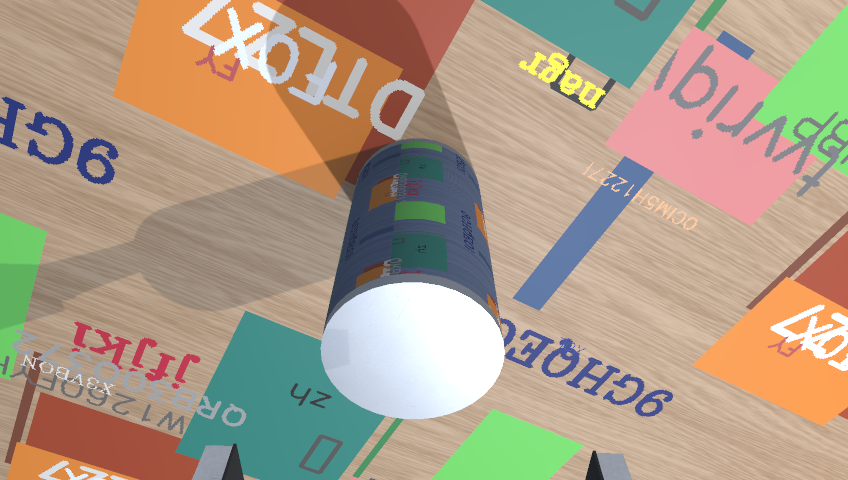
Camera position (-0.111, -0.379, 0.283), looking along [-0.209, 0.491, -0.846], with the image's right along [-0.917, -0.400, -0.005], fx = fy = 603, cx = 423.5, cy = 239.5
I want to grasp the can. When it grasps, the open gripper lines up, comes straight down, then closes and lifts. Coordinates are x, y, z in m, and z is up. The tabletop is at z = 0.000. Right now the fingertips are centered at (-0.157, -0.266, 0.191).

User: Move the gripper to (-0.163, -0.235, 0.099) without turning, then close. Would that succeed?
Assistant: Yes.

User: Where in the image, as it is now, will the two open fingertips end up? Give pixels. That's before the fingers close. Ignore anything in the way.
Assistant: (298, 316) and (506, 320)

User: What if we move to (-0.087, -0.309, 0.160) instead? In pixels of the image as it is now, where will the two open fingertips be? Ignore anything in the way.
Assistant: (15, 146) and (385, 155)

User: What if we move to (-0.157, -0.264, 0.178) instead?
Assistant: (252, 425) and (571, 432)
